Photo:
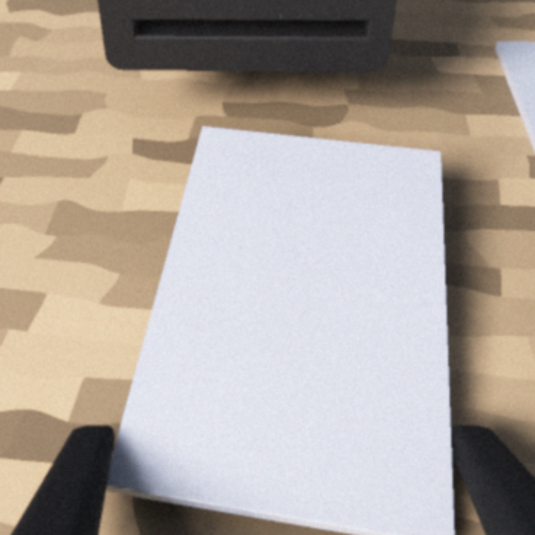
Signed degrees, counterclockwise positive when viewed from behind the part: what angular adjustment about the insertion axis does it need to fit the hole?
+2

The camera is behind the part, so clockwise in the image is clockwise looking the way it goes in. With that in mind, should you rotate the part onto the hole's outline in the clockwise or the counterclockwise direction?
Rotate it in the counterclockwise direction.

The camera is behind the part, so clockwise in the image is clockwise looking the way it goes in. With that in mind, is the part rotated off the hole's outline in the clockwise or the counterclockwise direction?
It's rotated off in the clockwise direction.

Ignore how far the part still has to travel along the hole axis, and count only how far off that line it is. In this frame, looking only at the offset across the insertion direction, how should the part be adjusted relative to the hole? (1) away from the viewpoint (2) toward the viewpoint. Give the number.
2

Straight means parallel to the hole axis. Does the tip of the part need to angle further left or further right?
Further left

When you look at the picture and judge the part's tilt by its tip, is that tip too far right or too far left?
The tip is too far right.

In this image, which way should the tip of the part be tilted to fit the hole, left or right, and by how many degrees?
Left, 7 degrees

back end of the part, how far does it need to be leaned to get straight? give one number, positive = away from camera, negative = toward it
-7°

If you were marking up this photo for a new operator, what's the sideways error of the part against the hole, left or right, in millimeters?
Right, 15.5 mm

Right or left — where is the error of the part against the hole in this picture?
Right
